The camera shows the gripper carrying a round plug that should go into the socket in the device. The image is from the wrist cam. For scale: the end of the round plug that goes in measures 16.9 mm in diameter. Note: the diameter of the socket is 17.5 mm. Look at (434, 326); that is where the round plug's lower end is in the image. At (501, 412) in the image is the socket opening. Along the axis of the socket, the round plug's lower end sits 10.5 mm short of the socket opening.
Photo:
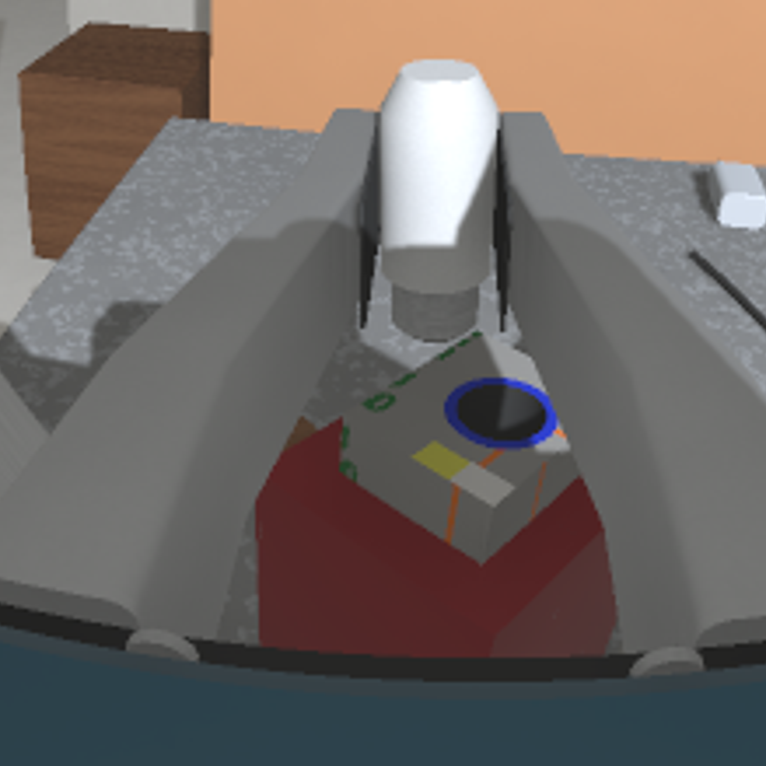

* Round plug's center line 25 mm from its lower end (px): (437, 214)
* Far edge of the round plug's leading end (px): (437, 310)
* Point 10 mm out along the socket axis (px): (508, 371)
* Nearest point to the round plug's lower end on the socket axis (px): (509, 369)
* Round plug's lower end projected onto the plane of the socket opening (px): (429, 368)
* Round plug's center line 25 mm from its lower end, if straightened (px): (446, 215)

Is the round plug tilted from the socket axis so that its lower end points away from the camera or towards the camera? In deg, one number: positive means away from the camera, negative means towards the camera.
0

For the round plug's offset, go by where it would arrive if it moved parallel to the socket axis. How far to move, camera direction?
11 mm toward the camera.

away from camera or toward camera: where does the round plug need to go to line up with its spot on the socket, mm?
toward camera, 11 mm

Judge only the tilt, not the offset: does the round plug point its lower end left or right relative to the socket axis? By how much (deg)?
4° right
